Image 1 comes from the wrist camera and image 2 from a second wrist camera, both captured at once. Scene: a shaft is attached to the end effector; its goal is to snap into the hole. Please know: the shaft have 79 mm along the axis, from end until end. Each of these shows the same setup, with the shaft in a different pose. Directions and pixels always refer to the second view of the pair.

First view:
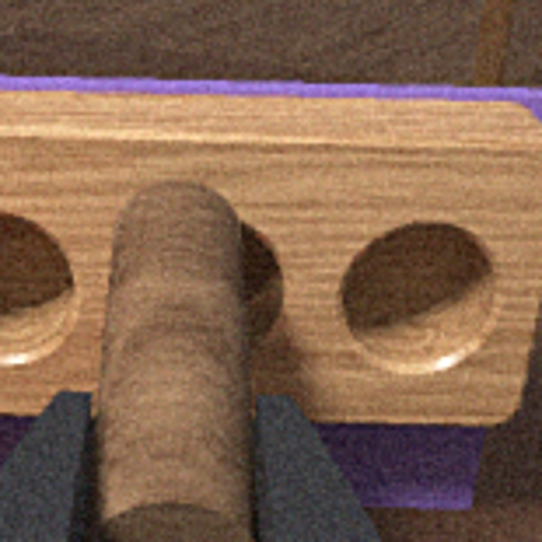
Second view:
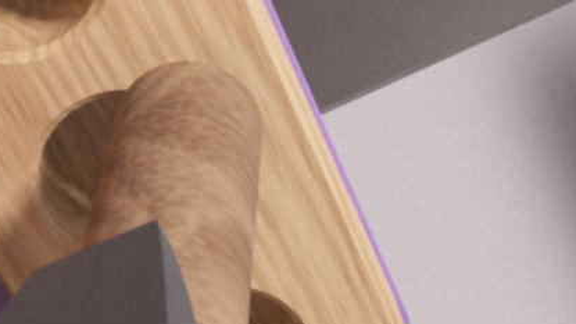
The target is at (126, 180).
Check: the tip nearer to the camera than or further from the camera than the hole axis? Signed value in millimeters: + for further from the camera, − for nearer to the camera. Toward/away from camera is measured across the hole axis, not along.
-10.6

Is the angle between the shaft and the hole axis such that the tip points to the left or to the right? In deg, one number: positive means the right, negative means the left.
8
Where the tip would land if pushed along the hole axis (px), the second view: (186, 113)

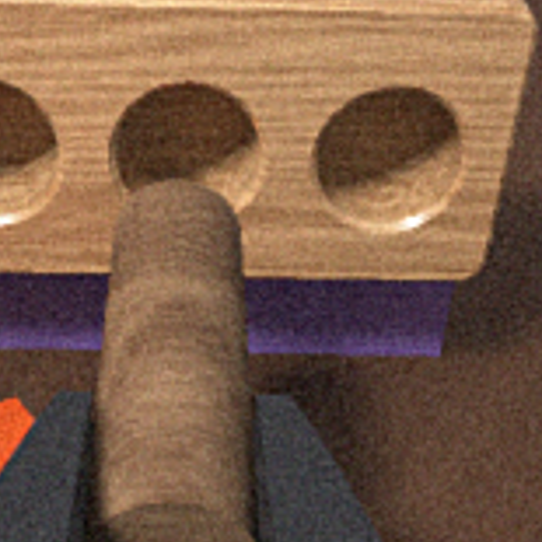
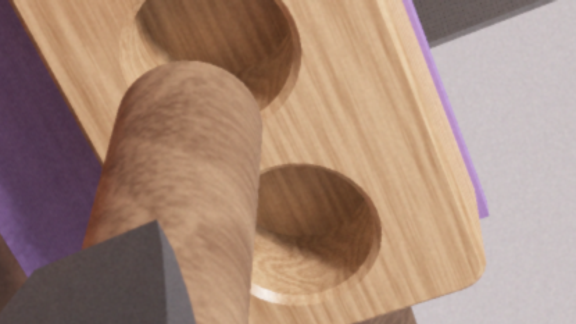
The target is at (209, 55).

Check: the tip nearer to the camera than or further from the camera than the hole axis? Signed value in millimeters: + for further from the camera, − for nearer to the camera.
-1.1

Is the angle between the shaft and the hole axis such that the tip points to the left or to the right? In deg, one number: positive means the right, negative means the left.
0
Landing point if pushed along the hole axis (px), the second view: (202, 47)
